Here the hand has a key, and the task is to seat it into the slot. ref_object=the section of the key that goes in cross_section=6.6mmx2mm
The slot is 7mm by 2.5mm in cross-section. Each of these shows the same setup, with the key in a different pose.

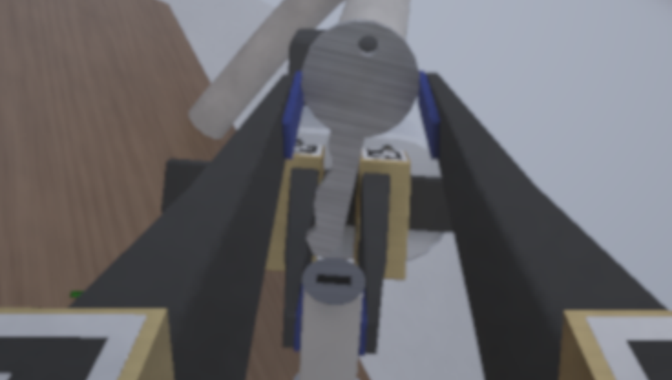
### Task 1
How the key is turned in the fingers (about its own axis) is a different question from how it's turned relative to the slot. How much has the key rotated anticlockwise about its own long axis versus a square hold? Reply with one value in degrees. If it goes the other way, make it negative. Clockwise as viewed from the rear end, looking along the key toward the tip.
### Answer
1
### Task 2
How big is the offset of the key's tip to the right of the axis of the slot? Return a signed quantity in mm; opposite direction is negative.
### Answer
-3
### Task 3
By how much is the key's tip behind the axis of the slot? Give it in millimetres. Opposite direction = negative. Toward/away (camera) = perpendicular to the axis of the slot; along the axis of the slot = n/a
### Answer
-3
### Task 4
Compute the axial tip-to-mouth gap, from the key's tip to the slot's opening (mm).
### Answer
8 mm

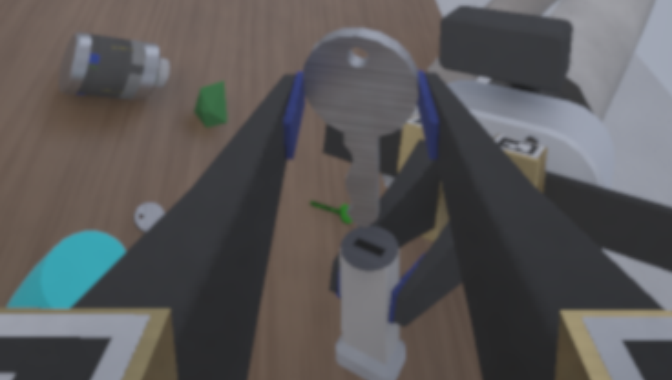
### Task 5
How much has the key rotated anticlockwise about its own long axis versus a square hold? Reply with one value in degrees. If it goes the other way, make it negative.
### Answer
-13
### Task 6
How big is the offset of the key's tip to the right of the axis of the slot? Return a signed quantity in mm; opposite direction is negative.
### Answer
-1
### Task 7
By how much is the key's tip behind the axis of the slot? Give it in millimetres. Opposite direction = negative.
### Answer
-1
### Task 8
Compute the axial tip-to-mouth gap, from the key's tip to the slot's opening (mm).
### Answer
7 mm

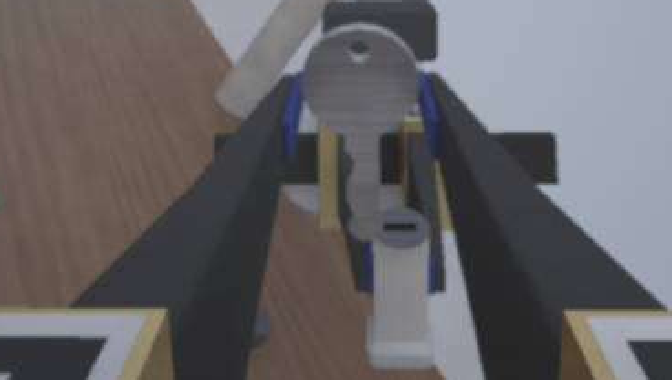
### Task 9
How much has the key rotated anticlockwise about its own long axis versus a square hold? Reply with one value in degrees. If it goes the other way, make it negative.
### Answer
-1
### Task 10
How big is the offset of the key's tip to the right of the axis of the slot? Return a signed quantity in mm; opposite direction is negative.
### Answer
-7
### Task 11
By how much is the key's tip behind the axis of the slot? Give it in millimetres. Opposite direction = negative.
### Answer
-4
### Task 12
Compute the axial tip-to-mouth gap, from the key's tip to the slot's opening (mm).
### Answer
0 mm

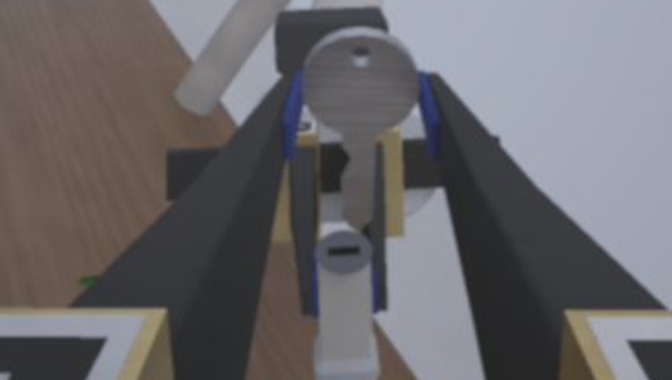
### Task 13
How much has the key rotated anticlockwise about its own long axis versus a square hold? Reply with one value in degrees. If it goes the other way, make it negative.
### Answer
0
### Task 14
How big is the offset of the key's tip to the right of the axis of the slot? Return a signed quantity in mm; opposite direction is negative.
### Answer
3
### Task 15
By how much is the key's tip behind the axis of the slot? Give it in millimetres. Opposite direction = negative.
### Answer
-2
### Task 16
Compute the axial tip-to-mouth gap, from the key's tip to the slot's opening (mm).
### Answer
8 mm

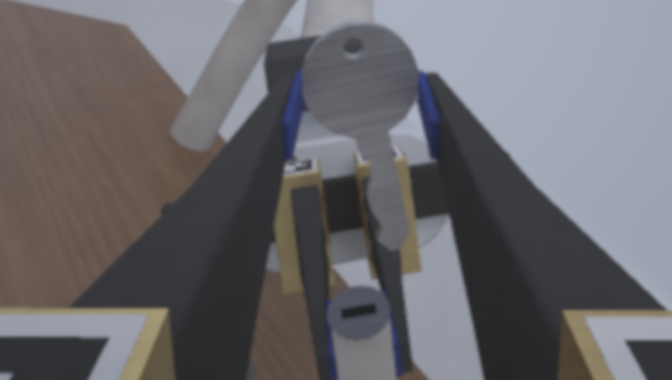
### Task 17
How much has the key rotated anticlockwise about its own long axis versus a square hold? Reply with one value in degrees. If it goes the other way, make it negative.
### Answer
6
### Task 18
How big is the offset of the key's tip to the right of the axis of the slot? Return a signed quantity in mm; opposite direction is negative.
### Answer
9
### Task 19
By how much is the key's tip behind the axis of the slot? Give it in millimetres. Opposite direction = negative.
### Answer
2
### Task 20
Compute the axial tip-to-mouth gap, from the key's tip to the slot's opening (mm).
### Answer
12 mm

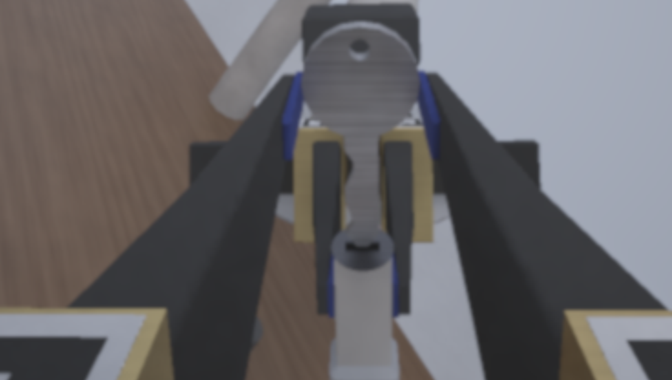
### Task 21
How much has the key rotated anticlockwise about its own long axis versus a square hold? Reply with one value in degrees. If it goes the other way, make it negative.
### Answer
0
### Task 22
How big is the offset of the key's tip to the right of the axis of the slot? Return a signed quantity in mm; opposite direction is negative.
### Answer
0
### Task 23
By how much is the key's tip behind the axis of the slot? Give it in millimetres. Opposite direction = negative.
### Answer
0
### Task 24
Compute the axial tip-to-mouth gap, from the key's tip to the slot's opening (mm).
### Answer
1 mm
